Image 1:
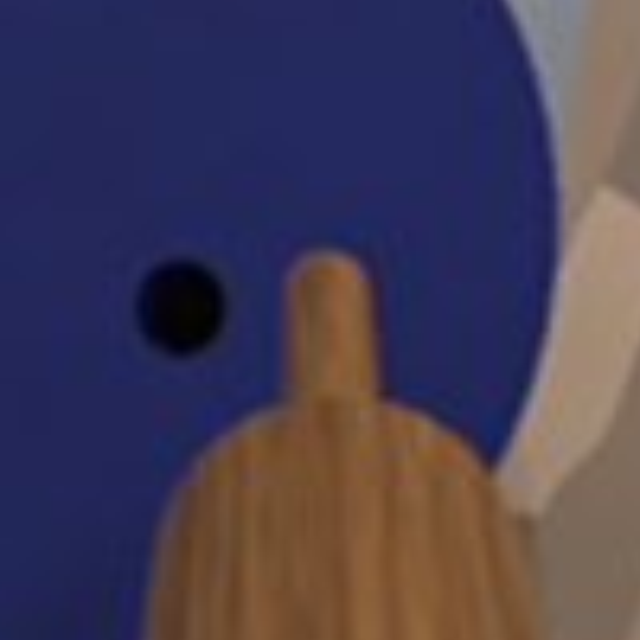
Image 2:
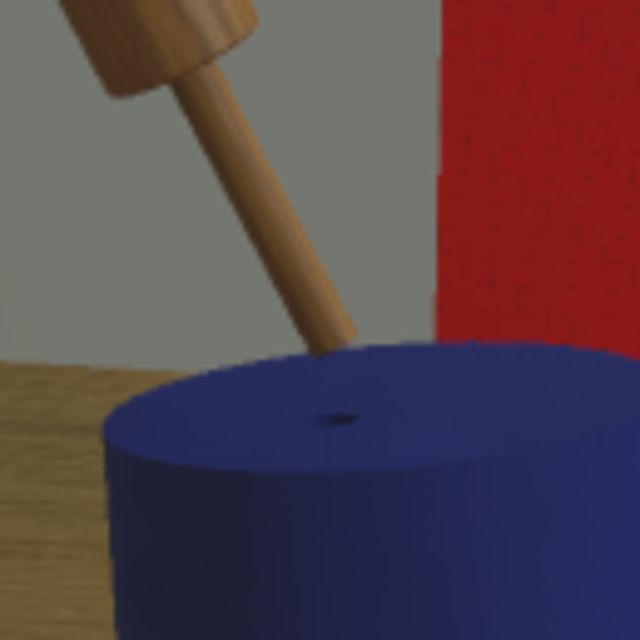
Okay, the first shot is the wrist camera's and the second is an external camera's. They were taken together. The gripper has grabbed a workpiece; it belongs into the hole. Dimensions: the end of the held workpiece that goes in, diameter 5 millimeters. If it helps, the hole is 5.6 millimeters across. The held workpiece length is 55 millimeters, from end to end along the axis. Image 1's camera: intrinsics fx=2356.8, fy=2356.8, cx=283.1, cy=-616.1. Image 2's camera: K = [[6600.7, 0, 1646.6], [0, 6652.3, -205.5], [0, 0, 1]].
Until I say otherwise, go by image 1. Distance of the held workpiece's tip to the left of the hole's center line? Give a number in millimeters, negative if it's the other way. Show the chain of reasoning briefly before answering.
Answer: Tip at (325, 294), hole at (180, 307)
Gap along the axis ≈ 9.3 mm
Pushed straight in, it lands at (324, 300)
Its miss has a component of 143.1 px to the right
Scale that way ≈ 16.62 px/mm
Offset = 143.1 / 16.62 = 8.6 mm
Answer: -8.6
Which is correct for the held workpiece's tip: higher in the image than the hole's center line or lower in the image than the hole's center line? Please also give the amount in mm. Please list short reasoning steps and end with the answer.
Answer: Tip at (325, 294), hole at (180, 307)
Gap along the axis ≈ 9.3 mm
Pushed straight in, it lands at (324, 300)
Its miss has a component of 7.2 px toward the top of the picture
Scale that way ≈ 17.84 px/mm
Offset = 7.2 / 17.84 = 0.4 mm
Answer: 0.4 mm higher
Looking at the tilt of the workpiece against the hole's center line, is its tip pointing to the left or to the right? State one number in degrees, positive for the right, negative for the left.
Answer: 0
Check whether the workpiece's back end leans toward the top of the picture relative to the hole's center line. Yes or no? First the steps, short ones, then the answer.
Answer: Tip at (325, 294)
30 mm back along its center line: (337, 558)
If it were straight, that would be at (329, 268)
The difference has a component of 290.6 px toward the bottom of the picture
At about 24.61 px/mm, that's 290.6 / 24.61 = 11.8 mm
Its back end leans asin(11.8 / 30) = 23° that way, so its tip points toward the top of the picture
Answer: no
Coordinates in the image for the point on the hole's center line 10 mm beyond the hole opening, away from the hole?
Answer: (172, 301)
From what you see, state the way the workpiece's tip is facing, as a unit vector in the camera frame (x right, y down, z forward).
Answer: [0.00, 0.00, 1.00]
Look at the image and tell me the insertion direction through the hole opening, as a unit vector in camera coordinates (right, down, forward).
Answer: [0.01, 0.39, 0.92]
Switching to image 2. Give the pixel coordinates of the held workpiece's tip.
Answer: (334, 345)
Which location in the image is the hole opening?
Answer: (330, 420)
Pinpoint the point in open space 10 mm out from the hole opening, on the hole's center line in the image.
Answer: (324, 320)
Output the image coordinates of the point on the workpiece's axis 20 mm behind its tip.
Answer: (240, 166)
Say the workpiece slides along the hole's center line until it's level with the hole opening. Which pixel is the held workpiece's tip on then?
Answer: (340, 439)
